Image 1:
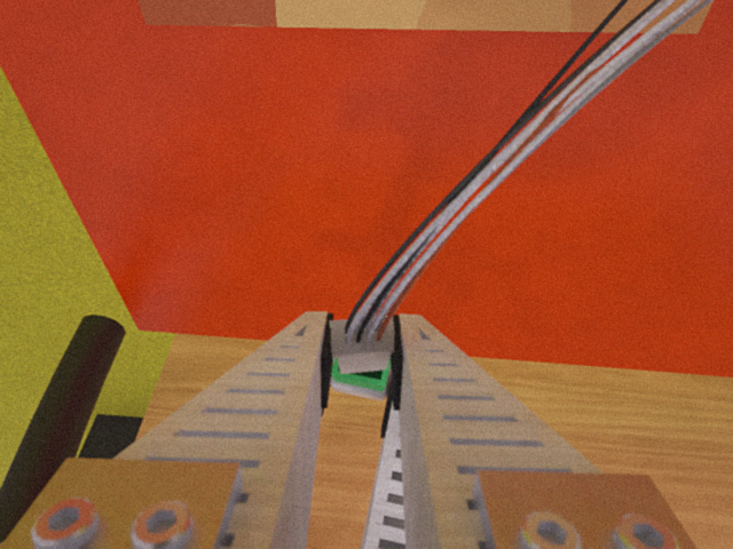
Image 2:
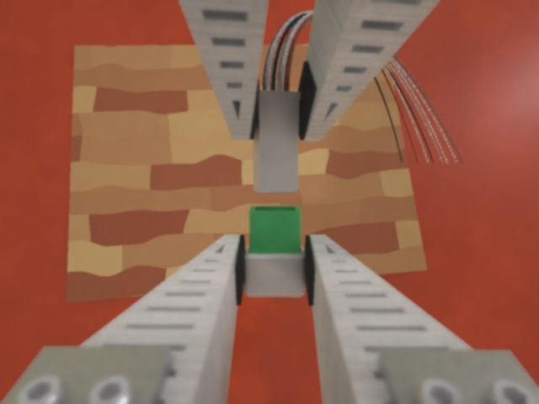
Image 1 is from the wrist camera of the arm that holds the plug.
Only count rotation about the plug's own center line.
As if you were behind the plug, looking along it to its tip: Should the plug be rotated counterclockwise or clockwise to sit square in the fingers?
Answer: Clockwise

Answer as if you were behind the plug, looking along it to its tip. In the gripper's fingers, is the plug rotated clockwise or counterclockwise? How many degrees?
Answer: Counterclockwise, 7°

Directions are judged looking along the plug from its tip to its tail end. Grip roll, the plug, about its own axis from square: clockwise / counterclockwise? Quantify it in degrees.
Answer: Clockwise, 7°
